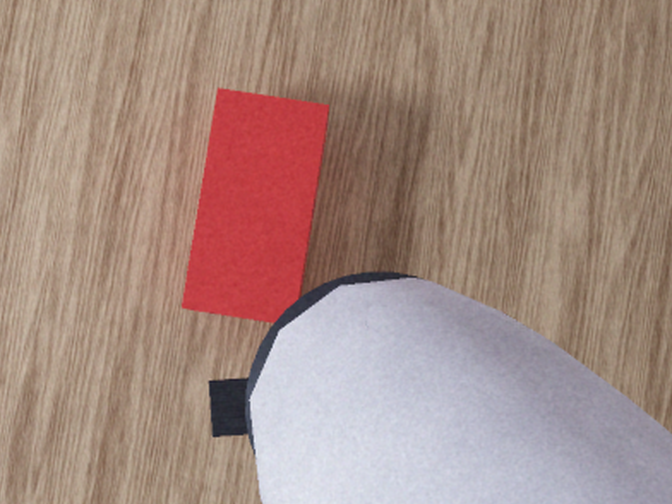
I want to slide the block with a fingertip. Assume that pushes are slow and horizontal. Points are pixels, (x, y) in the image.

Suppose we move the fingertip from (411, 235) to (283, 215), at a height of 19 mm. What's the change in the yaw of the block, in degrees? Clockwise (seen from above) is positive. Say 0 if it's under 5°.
0
